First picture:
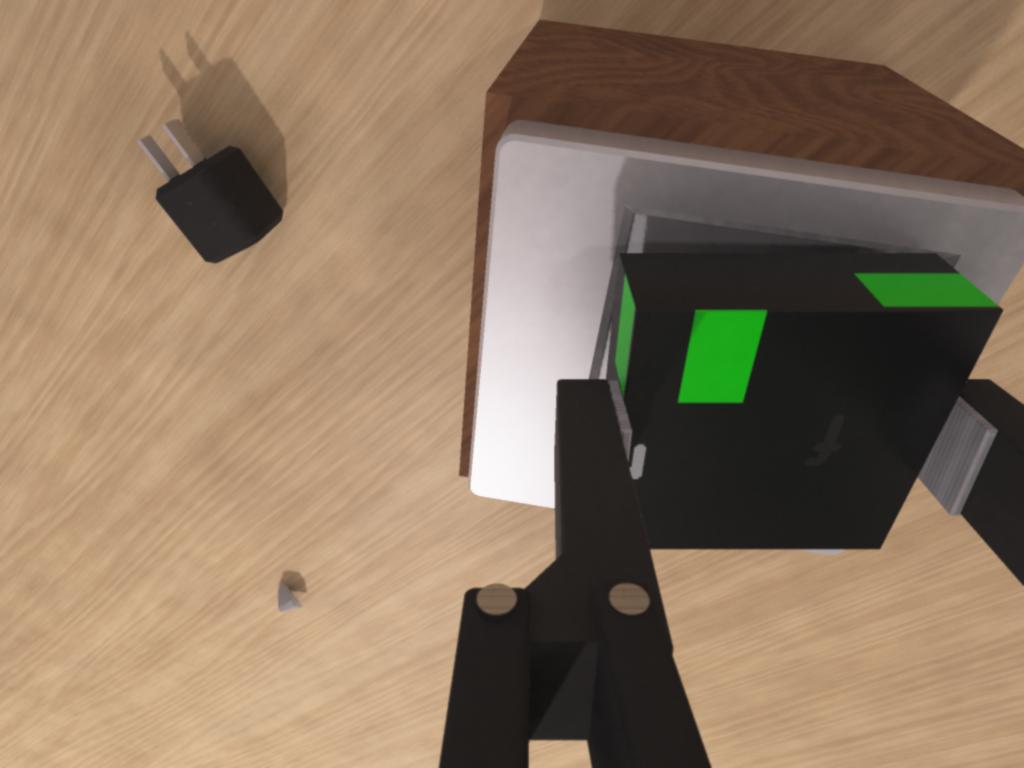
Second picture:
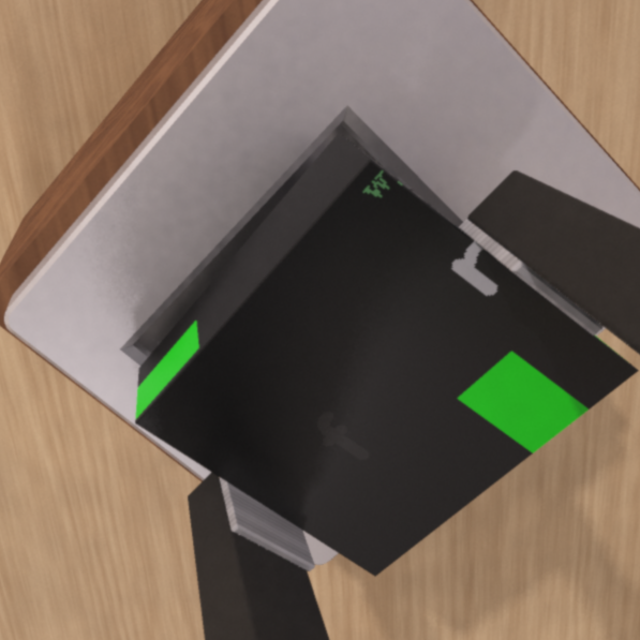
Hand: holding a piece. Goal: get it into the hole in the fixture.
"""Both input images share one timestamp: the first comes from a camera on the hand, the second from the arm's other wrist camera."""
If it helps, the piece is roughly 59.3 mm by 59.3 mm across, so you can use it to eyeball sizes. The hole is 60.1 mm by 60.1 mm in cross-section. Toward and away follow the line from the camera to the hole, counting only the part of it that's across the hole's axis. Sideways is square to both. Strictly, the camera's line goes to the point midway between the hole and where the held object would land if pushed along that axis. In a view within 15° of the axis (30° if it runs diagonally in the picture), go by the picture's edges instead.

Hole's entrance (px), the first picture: [739, 365]
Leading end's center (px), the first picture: [743, 379]
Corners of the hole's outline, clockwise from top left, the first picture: [633, 216], [945, 262], [824, 484], [582, 444]
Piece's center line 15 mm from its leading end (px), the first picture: [765, 425]
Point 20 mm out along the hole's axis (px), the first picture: [754, 422]
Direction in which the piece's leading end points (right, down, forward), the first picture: [0.00, -0.60, 0.80]
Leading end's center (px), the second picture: [345, 343]
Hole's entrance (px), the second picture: [336, 333]
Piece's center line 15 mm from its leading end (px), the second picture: [364, 380]
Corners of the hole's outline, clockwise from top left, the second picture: [346, 120], [544, 318], [328, 506], [133, 348]
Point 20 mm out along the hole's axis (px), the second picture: [371, 371]
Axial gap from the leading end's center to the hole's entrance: 5 mm
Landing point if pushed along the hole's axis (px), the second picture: [336, 333]
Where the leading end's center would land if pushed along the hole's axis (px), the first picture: [739, 365]
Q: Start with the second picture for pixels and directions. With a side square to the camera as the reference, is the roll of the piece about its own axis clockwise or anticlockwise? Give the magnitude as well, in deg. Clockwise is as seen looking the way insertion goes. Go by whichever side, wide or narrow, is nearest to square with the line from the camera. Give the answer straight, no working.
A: 24.3 degrees anticlockwise
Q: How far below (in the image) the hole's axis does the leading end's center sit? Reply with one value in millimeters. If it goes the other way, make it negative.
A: 0
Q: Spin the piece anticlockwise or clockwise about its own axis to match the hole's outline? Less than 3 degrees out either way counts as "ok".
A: Clockwise
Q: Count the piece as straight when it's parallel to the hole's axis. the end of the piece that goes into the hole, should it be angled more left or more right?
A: left
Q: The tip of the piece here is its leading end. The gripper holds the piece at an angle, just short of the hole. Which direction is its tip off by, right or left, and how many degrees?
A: Right, 4.9 degrees
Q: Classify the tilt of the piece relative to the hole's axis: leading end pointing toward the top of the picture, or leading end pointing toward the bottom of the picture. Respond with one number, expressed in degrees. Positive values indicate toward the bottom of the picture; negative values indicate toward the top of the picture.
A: -5.9
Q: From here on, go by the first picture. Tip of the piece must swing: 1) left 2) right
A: 2
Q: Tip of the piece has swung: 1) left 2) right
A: 1
